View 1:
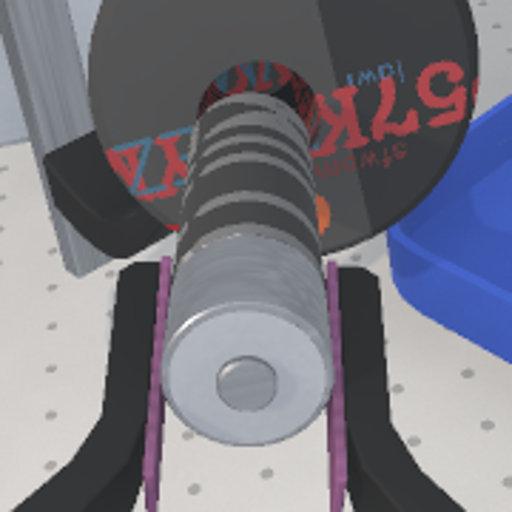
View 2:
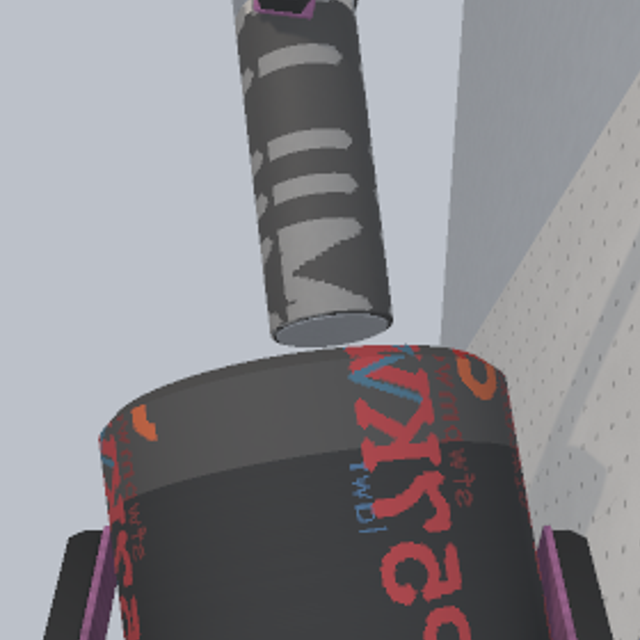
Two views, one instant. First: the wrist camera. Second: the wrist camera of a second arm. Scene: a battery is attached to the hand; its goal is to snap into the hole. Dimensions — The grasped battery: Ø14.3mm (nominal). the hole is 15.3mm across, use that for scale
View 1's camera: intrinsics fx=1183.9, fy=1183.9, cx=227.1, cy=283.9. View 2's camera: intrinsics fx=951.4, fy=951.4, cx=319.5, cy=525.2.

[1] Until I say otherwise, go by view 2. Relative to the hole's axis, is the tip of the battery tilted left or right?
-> Left

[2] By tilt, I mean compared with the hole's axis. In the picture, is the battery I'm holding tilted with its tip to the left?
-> Yes

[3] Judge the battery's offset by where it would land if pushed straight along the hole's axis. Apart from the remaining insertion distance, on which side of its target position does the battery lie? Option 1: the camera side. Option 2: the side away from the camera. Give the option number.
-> 1

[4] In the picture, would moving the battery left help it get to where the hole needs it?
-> Yes

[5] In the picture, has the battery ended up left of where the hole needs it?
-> No

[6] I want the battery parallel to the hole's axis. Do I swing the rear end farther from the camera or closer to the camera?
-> Farther

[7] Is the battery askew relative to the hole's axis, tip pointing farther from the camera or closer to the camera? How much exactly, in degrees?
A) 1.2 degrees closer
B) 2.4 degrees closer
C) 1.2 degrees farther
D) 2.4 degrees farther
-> D

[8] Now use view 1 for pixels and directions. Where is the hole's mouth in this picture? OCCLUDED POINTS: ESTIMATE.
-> [258, 121]

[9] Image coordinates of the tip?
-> [249, 148]

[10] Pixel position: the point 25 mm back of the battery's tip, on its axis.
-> [248, 242]

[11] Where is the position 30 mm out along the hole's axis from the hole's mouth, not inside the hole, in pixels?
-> [270, 216]

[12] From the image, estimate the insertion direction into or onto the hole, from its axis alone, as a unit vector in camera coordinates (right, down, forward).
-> [-0.02, -0.44, 0.90]

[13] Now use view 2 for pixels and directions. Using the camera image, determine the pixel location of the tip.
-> [332, 332]

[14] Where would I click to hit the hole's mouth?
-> [333, 393]

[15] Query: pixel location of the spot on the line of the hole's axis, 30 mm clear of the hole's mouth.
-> [295, 150]

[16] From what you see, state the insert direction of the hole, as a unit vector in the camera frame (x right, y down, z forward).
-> [0.15, 0.98, -0.10]

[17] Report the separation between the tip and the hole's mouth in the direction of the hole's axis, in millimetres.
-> 7

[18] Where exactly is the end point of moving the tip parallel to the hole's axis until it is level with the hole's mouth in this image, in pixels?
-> [341, 389]

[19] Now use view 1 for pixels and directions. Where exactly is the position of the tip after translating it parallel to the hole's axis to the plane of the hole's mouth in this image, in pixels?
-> [248, 130]

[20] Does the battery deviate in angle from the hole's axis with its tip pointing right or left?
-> Right

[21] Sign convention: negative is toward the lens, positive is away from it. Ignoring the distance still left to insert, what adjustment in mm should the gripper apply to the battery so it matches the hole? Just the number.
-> -1

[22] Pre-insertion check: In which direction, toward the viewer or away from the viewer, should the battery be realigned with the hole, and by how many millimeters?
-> Toward the viewer, 1 mm
